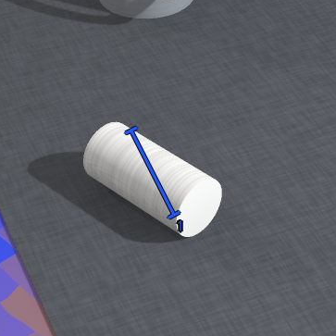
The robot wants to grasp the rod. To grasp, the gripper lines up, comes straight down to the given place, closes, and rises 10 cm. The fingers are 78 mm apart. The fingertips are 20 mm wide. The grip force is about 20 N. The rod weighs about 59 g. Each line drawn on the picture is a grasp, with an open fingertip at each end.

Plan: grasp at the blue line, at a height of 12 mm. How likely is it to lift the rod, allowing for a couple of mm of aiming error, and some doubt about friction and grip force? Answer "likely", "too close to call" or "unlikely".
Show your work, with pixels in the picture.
Open fingertips: (131, 130) and (174, 214)
Way in: a finger hits the rod at (191, 180).
Answer: unlikely
